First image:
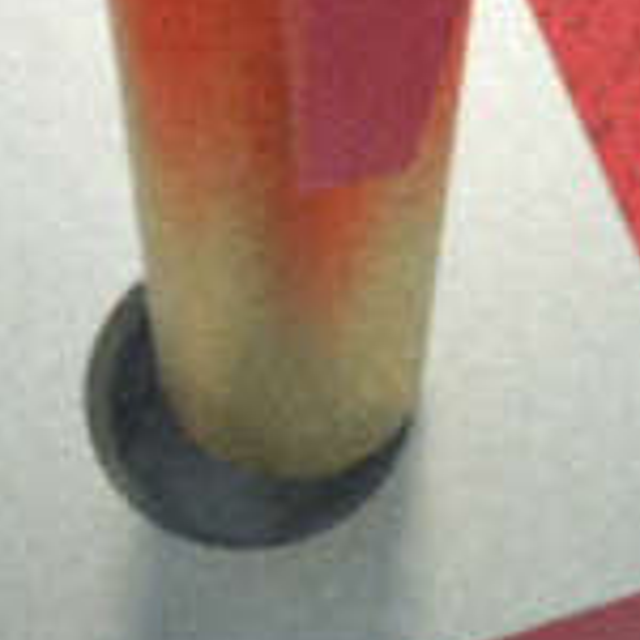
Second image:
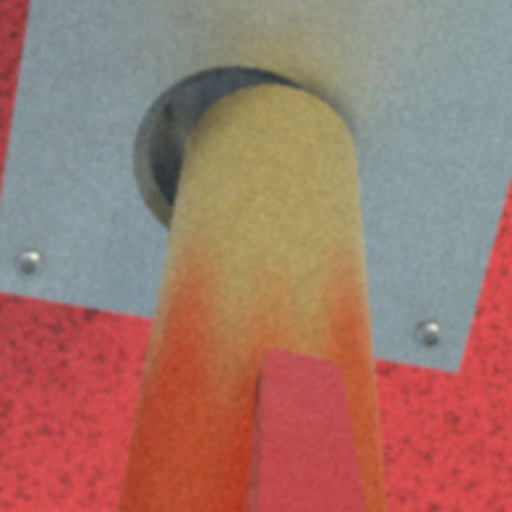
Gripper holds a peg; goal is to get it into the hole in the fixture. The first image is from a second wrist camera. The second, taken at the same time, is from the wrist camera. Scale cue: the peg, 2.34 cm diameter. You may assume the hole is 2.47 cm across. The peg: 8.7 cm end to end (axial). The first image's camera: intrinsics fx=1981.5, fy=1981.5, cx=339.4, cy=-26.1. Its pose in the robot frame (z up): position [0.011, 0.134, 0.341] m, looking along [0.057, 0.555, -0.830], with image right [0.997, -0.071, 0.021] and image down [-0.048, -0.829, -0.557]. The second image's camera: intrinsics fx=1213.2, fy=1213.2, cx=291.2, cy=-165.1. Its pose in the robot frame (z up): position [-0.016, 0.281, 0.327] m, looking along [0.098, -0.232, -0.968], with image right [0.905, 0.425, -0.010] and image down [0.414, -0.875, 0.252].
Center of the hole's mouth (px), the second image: [237, 162]
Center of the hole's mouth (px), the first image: [248, 387]
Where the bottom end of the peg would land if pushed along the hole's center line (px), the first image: [291, 356]
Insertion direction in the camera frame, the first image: [-0.02, 0.56, 0.83]
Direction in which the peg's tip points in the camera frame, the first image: [-0.02, 0.56, 0.83]
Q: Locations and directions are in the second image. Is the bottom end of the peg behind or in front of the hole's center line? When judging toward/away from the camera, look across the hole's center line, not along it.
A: In front
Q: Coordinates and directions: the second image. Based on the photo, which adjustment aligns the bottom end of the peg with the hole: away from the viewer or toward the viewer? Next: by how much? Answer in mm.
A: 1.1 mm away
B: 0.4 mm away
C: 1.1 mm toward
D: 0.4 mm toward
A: A
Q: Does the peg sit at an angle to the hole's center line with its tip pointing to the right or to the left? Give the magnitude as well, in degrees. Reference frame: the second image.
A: 0°
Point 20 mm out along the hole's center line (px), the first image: [244, 289]
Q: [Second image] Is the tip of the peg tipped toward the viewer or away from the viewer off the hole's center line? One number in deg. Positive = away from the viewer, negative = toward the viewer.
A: 0
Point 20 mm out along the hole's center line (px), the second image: [228, 247]
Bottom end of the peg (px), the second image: [270, 164]
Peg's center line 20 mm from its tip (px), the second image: [266, 250]
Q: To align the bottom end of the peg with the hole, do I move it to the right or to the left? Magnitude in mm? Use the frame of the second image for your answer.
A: 4.6 mm left
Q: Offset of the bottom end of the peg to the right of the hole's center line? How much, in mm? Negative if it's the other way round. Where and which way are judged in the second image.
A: 4.6
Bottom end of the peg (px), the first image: [291, 347]
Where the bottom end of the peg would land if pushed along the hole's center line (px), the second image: [270, 157]
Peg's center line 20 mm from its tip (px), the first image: [291, 243]
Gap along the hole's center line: 1.9 mm
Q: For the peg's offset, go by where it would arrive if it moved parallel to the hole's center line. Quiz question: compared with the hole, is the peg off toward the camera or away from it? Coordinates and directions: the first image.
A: Away from it
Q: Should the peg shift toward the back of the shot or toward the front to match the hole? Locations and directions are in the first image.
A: Toward the front
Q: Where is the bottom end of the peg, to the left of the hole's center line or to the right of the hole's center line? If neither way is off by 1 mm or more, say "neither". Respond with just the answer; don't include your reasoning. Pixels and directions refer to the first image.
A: Right
